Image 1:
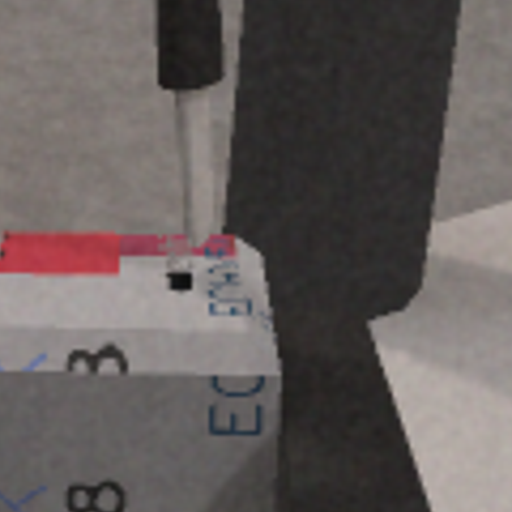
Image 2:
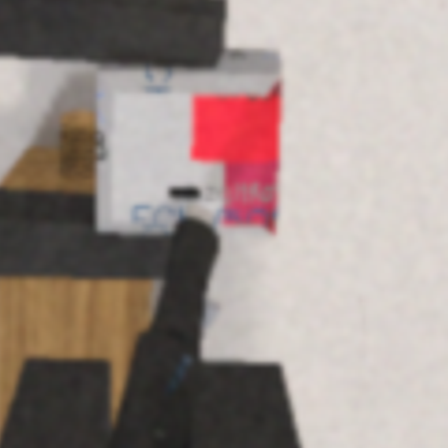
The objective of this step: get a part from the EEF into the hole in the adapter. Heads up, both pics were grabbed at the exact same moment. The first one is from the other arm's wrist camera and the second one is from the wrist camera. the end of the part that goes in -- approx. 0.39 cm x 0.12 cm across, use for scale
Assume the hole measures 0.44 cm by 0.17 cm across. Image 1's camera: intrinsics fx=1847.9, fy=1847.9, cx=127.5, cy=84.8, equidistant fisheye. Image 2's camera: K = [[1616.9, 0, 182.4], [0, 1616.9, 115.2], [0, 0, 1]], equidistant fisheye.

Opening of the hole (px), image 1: (179, 280)
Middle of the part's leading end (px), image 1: (199, 243)
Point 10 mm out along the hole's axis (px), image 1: (182, 146)
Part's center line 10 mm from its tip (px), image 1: (193, 112)
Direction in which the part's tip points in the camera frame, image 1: [0.05, 0.96, 0.28]
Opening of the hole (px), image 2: (184, 192)
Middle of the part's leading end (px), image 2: (201, 208)
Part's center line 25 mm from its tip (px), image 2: (189, 266)
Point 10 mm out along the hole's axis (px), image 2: (182, 218)
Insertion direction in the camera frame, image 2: [0.03, -0.28, 0.96]
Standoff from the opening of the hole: 2.1 mm
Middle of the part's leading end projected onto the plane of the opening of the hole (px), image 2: (201, 203)
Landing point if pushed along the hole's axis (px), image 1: (198, 269)
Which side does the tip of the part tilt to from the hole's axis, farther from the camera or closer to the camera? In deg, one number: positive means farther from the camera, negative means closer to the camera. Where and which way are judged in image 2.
4
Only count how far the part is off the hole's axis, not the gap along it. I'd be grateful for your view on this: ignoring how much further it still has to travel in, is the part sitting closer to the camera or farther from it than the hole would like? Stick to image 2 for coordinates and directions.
farther
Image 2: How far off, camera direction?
1.3 mm too far from the camera.
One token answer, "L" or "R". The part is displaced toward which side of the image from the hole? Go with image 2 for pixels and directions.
R
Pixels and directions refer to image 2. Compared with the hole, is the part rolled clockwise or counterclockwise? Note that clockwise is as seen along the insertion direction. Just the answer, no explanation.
Clockwise
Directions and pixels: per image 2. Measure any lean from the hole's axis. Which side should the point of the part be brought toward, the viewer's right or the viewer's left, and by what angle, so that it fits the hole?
The viewer's left, 2°
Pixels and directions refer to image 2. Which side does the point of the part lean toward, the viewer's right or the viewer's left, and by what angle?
The viewer's right, 2°
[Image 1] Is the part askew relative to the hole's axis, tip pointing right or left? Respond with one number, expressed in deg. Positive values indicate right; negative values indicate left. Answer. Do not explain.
4
